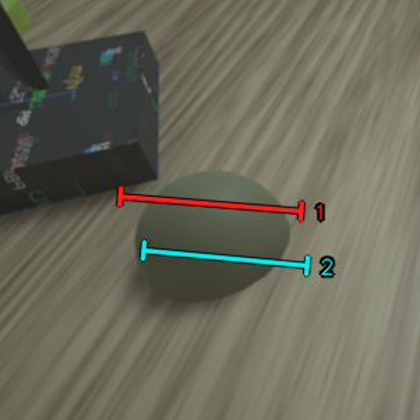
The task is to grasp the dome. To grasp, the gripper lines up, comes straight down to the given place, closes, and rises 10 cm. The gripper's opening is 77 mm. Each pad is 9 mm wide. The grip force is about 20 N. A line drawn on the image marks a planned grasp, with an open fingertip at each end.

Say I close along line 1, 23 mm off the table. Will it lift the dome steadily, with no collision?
No
